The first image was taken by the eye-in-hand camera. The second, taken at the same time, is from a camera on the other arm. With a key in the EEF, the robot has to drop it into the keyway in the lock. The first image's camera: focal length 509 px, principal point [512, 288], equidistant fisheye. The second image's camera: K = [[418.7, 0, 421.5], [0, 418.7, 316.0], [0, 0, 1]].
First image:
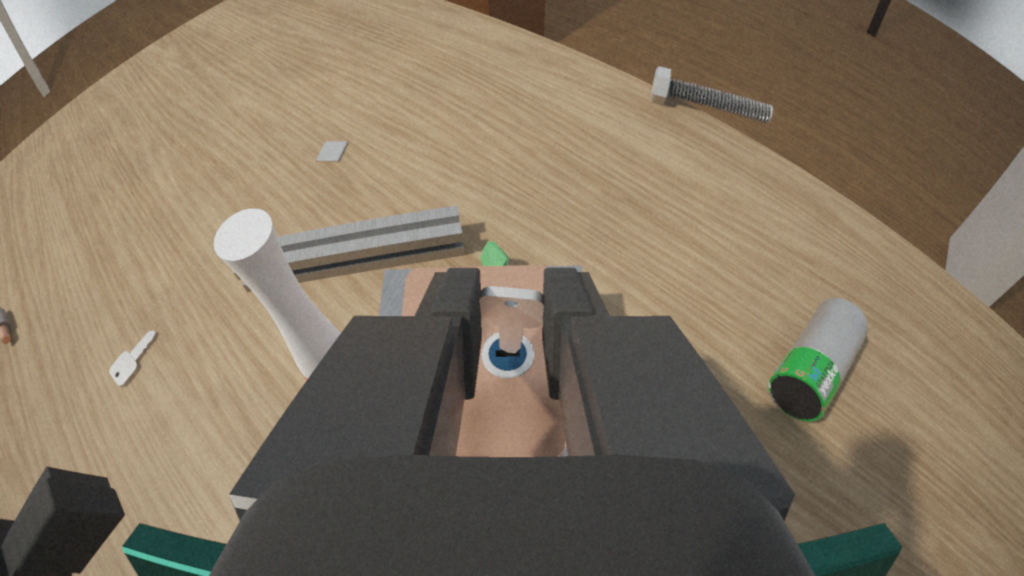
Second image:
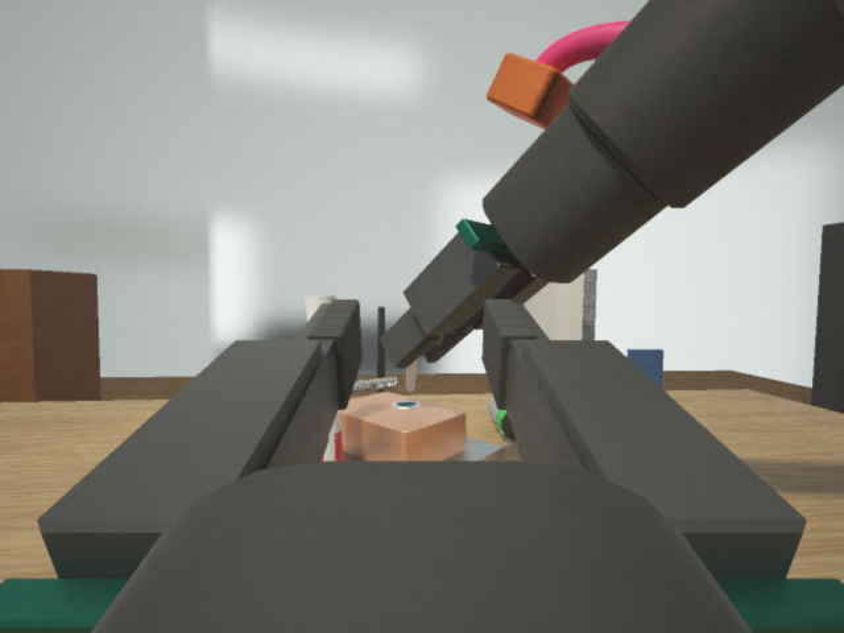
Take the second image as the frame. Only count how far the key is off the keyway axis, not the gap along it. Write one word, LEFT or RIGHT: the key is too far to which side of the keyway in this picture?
RIGHT

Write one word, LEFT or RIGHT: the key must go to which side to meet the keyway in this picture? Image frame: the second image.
LEFT

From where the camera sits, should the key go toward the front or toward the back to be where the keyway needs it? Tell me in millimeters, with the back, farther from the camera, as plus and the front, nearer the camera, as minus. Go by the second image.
+1.0 mm

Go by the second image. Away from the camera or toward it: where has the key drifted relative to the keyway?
Toward it

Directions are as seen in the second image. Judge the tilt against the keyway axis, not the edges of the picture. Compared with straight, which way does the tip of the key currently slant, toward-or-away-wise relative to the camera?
Away from the camera

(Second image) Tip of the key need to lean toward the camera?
Yes

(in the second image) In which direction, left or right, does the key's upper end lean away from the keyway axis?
Right

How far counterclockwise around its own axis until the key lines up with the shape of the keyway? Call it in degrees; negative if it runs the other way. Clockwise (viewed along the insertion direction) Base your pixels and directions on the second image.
+8

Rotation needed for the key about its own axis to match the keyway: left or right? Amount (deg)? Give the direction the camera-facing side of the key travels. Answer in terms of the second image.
8° right

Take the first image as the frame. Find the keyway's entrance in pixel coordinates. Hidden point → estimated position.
[507, 353]

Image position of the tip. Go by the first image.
[511, 350]

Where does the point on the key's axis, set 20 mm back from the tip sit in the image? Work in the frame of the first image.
[511, 324]

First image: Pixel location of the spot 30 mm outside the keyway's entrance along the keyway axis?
[506, 311]

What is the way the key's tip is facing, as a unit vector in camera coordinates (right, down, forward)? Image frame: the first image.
[0.00, 0.50, 0.86]

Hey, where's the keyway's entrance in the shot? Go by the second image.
[406, 404]

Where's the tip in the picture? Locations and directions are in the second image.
[411, 391]

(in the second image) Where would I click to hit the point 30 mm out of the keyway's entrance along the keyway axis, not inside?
[406, 360]

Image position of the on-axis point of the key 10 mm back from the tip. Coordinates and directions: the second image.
[411, 376]

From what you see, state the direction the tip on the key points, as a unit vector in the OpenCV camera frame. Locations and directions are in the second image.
[-0.05, 1.00, 0.09]

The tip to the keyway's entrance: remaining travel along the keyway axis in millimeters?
8.8 mm

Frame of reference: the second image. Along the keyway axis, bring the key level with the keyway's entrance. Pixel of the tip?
[410, 404]

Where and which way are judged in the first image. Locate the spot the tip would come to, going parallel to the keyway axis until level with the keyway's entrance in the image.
[511, 360]
